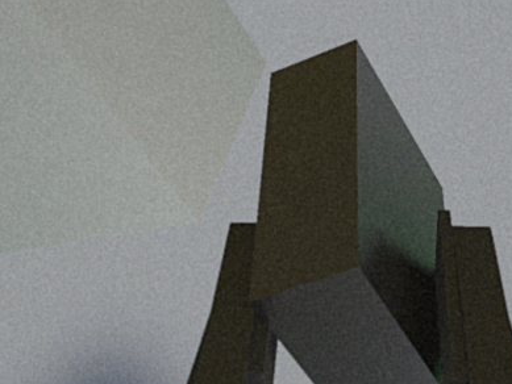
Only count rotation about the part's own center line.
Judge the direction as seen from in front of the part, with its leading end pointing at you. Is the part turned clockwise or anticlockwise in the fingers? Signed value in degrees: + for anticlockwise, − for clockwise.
-26
